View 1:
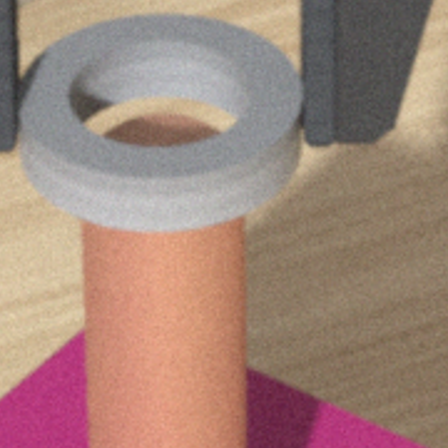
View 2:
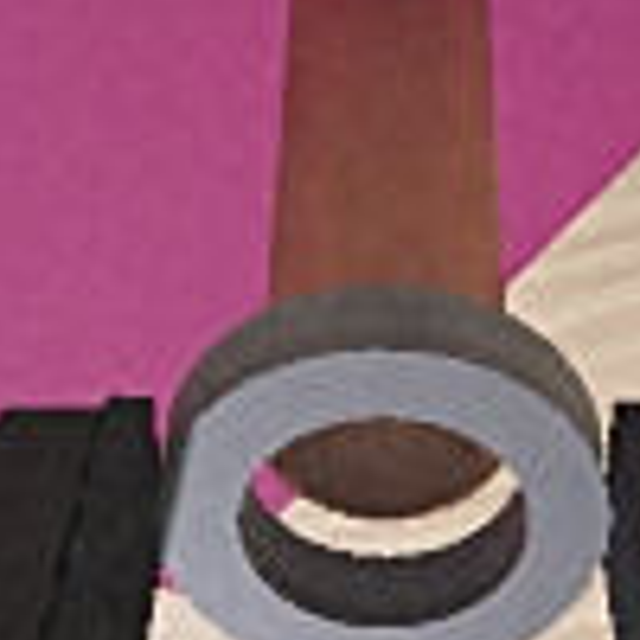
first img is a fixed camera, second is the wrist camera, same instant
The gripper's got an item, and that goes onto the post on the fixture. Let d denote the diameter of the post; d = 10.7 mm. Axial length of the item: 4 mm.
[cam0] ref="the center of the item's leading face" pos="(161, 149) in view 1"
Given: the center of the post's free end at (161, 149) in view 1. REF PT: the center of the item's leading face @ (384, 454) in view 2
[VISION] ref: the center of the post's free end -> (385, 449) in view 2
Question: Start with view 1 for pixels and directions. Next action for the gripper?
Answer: It's lined up and straight, so push it straight on.
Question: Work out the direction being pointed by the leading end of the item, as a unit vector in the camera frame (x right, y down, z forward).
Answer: [-0.01, 0.85, 0.53]
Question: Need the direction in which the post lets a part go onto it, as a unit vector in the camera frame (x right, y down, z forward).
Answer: [-0.01, 0.85, 0.53]
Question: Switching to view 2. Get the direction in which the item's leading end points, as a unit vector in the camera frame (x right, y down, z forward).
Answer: [-0.04, -0.67, 0.74]
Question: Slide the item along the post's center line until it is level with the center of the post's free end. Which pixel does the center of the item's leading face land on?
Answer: (384, 452)
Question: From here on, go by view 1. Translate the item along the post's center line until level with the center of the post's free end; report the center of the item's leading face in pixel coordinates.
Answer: (161, 151)
